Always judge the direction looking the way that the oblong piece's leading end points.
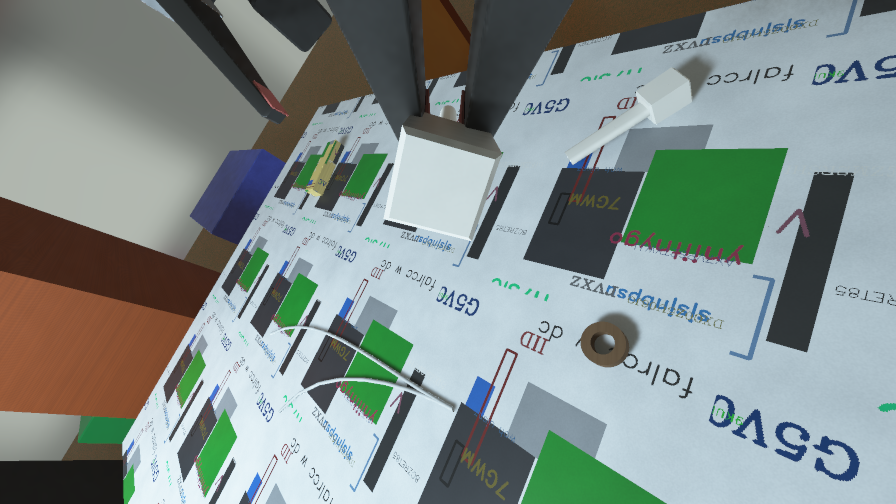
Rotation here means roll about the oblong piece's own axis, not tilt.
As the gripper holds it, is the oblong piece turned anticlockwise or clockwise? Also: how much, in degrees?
13 degrees clockwise
